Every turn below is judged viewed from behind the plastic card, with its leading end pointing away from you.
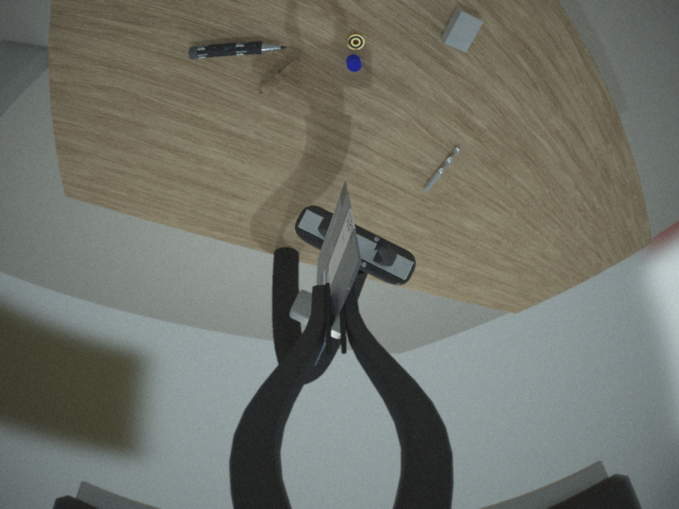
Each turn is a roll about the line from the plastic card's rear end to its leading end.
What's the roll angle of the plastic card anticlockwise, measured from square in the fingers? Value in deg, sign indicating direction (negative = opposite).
-19.6
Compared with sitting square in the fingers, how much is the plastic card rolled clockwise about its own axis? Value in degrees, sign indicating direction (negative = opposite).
19.6
